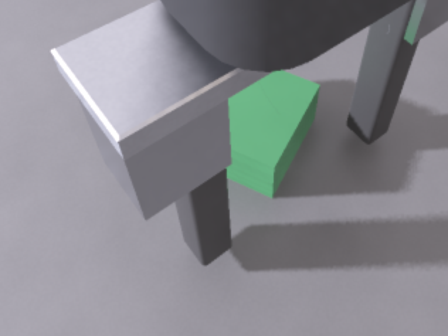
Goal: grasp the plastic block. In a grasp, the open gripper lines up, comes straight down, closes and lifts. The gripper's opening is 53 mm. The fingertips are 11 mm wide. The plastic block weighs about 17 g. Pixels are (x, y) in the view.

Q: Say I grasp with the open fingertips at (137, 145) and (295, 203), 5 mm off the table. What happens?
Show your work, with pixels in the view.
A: Way in: clear.
The fingers overlap it by 14 mm from their tips.
They meet a corner or a slope.
That's too steep for friction to hold.
Answer: It slips out as the fingers close.
